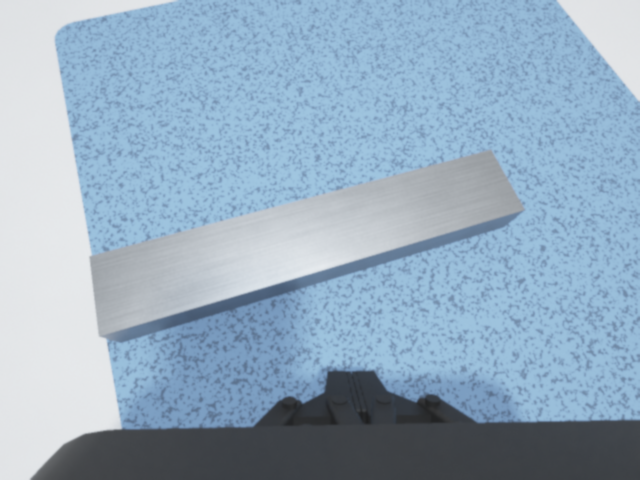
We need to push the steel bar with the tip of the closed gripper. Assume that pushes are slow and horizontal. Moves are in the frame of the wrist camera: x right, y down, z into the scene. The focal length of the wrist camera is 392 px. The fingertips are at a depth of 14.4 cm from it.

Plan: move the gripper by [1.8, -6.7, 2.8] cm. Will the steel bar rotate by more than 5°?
Yes
